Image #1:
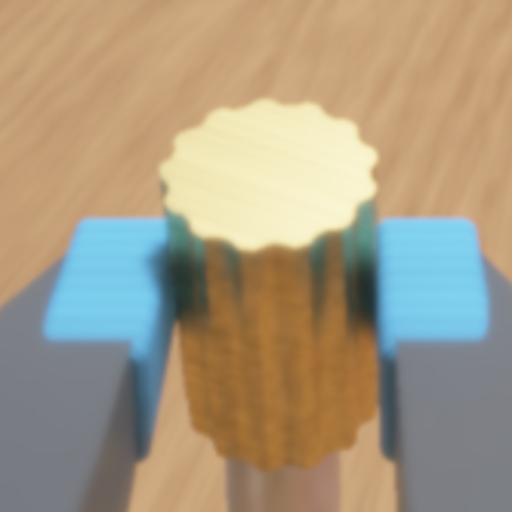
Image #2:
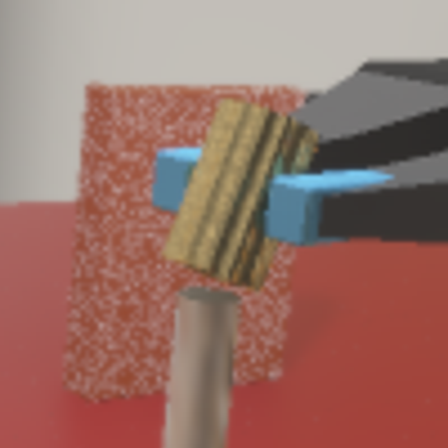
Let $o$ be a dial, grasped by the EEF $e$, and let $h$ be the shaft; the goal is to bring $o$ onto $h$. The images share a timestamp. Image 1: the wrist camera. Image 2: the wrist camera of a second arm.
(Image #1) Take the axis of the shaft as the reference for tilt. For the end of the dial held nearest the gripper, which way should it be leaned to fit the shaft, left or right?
right

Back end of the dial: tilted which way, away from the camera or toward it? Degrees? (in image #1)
Toward the camera, 22°
